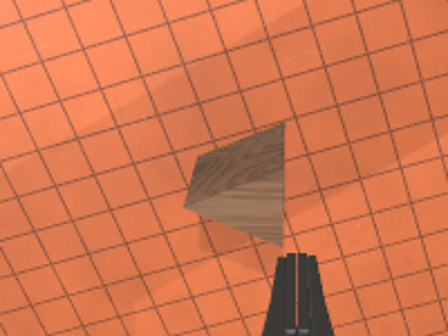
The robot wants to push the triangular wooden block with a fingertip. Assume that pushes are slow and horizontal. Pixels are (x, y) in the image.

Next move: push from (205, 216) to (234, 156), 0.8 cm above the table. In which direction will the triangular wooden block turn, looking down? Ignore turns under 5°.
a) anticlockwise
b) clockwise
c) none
b
